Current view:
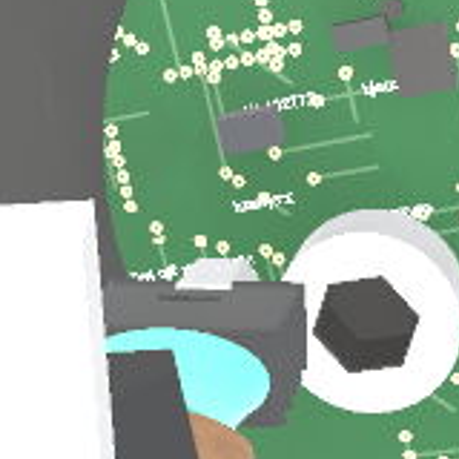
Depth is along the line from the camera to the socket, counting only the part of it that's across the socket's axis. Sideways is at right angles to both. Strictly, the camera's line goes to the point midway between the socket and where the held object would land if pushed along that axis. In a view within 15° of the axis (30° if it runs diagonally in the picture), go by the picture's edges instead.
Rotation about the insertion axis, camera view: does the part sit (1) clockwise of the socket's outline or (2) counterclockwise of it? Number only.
1

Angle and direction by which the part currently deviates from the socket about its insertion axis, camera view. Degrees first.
11° clockwise

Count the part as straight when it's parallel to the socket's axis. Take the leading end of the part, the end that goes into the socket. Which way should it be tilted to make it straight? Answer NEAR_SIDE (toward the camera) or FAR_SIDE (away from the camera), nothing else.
NEAR_SIDE

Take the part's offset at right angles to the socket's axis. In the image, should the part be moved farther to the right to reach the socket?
Yes
